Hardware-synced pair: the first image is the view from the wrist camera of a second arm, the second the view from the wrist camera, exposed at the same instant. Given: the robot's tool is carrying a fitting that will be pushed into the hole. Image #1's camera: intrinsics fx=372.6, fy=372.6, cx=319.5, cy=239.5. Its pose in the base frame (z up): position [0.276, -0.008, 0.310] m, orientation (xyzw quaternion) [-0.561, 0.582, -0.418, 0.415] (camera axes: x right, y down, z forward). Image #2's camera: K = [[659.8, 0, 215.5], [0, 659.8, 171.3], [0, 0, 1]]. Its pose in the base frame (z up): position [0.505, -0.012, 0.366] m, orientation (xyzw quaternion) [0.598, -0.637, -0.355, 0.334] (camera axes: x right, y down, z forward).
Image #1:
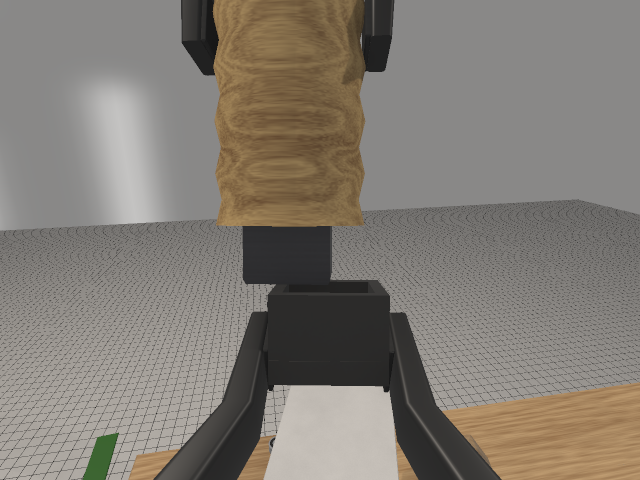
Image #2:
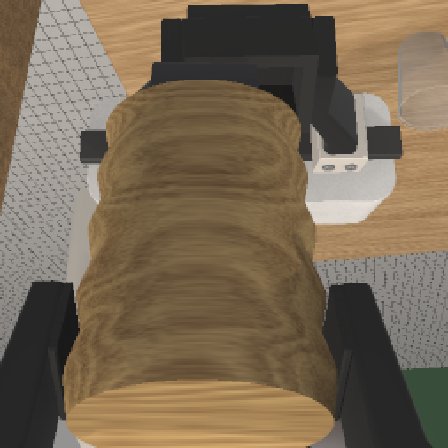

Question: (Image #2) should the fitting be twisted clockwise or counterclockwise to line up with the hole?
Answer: counterclockwise
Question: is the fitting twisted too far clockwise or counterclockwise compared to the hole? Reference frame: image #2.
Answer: clockwise
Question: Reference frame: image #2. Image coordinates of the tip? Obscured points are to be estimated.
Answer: (204, 89)
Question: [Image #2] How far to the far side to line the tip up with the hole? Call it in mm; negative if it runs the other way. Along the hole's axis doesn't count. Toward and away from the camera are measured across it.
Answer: 3.7
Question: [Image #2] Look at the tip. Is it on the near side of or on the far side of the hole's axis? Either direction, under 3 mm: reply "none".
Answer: near side
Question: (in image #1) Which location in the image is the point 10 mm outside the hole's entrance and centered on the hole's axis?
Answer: (328, 252)
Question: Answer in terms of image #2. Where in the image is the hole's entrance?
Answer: (250, 96)
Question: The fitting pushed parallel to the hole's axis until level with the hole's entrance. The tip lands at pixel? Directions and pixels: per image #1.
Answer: (290, 284)
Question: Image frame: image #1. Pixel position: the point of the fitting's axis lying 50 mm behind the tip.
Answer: (289, 110)
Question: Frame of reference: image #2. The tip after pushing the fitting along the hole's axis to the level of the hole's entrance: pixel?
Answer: (204, 86)
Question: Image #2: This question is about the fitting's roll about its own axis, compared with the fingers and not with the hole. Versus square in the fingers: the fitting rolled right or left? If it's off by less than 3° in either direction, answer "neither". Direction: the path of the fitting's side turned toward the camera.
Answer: neither
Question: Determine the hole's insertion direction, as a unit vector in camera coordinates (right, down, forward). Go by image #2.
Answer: [-0.01, -0.69, 0.72]
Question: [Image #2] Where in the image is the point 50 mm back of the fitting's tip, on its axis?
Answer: (202, 249)
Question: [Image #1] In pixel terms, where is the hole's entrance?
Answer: (328, 286)
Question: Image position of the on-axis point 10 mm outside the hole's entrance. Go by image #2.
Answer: (252, 122)
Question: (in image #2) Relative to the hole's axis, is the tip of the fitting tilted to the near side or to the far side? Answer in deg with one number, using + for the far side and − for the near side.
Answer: 0
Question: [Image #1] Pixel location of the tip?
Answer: (290, 279)
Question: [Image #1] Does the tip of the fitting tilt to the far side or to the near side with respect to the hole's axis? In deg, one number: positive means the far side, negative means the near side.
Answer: 0
